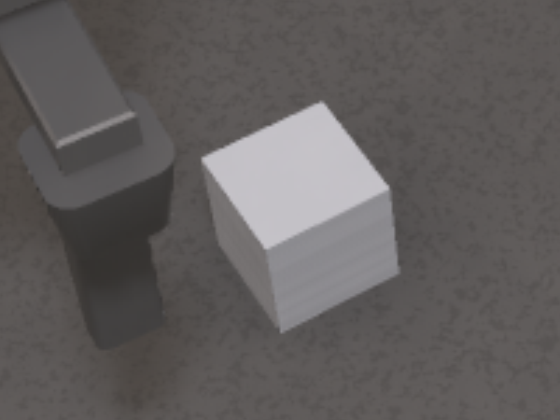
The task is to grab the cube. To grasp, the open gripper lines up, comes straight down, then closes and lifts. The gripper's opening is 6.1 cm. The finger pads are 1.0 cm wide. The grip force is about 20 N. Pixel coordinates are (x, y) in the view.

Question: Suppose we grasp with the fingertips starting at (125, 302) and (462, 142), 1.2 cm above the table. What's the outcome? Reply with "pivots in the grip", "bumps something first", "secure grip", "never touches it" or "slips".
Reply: secure grip
